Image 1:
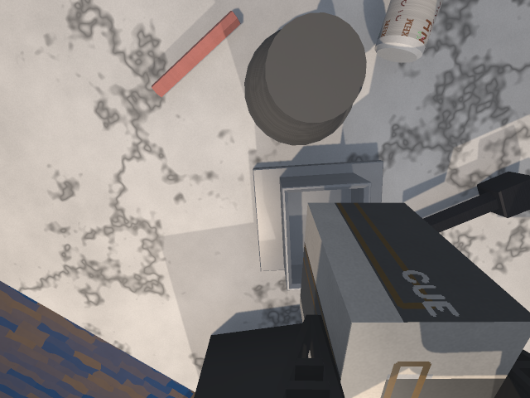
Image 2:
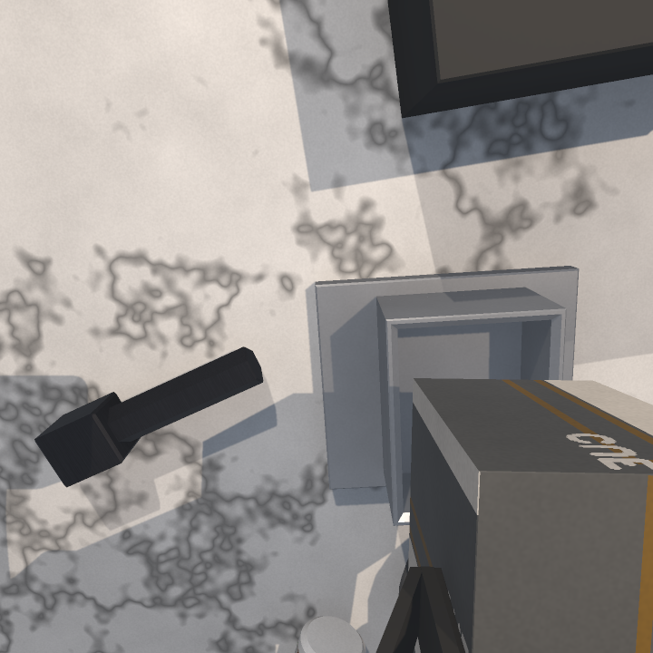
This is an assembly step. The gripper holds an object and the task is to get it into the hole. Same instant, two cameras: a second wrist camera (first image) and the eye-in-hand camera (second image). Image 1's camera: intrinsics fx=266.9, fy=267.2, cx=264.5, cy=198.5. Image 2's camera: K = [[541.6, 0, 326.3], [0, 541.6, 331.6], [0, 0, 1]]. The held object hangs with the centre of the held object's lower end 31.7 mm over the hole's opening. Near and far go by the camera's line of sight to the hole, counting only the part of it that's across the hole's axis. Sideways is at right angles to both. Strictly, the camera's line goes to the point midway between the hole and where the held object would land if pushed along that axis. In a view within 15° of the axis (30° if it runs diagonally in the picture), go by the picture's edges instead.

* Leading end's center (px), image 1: (347, 258)
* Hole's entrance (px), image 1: (326, 239)
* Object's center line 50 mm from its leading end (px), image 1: (395, 359)
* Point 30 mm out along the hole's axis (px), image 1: (340, 265)
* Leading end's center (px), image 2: (497, 498)
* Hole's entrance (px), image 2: (475, 424)
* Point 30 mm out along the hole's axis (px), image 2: (507, 477)
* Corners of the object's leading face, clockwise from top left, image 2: (413, 378), (593, 380), (579, 614), (407, 610)
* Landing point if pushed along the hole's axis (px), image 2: (465, 438)
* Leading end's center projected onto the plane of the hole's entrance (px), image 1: (331, 232)
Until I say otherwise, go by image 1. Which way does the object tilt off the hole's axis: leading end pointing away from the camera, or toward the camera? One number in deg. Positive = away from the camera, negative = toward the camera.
-9
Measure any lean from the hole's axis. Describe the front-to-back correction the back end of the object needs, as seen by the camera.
Leaning toward the camera
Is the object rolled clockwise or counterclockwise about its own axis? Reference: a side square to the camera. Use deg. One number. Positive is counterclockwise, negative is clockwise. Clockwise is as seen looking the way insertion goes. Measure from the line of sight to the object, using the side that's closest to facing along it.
-28
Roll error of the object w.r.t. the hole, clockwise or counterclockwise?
Clockwise
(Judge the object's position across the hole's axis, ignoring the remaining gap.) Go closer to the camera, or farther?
Farther.
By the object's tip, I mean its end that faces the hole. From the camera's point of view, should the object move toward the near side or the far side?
Toward the far side.
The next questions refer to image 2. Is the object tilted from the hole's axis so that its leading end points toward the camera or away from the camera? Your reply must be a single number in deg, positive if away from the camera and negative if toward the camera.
9
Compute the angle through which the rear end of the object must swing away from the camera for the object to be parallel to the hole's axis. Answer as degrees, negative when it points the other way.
9
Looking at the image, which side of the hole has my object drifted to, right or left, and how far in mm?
Left, 4.5 mm
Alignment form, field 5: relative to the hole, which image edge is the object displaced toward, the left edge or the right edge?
Left edge
